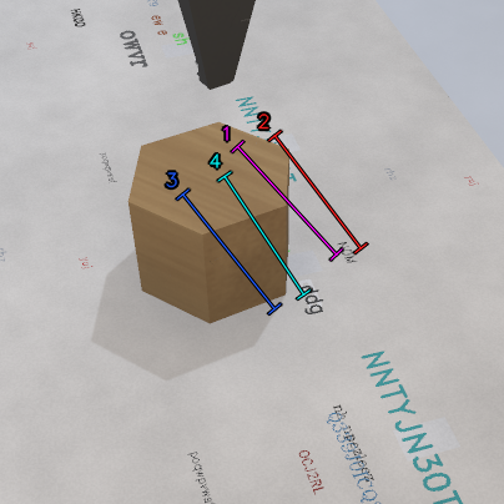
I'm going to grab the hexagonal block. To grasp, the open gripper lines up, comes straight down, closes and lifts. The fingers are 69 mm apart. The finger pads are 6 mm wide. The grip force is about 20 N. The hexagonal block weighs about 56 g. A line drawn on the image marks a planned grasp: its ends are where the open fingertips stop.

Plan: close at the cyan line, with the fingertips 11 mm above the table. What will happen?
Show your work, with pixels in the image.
Open fingertips: [224, 176] and [303, 294]
Way in: clear.
The fingers overlap it by 30 mm from their tips.
Width at the pads: 50 mm
Once gripped, the pads press on it about 10° from head-on.
Weight: about 56 g
Center of mass: [214, 221], 17 mm horizontally from the middle of where it's gripped
The pads can hold that.
Answer: It's held firmly, and lifts cleanly.
